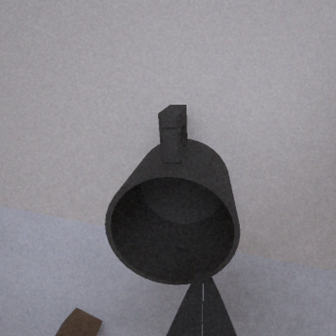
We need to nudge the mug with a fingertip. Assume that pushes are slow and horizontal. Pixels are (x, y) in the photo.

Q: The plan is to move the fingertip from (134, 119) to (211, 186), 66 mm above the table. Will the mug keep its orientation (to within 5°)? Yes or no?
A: No
